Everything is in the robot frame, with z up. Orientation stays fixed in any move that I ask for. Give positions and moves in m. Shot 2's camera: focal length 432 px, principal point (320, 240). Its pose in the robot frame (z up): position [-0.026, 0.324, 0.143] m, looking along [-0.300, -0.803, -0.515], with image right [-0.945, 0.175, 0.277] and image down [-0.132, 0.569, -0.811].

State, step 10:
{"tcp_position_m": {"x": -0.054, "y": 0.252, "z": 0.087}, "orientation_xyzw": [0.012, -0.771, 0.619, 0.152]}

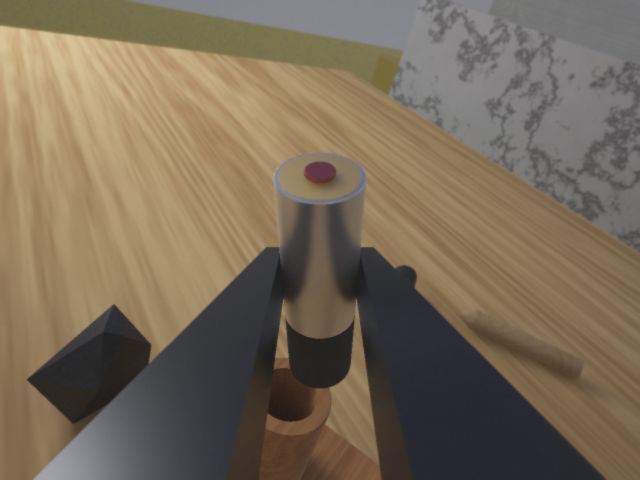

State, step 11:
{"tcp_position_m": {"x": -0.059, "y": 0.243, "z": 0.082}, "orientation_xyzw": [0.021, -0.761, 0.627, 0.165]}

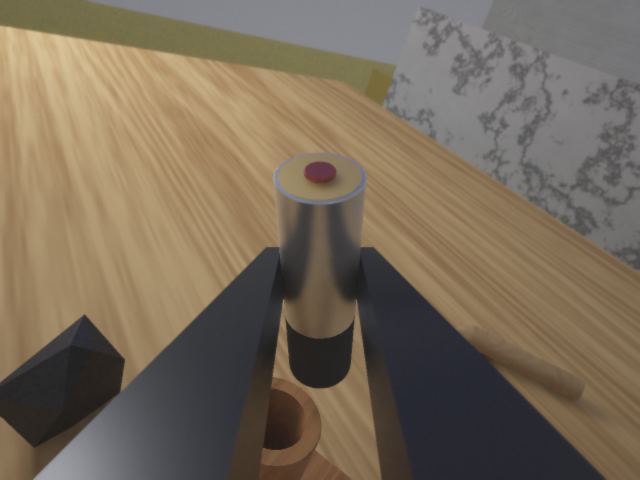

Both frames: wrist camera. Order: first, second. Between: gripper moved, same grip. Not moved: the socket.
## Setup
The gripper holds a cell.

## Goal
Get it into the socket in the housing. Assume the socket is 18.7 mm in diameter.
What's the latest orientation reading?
[0.021, -0.761, 0.627, 0.165]
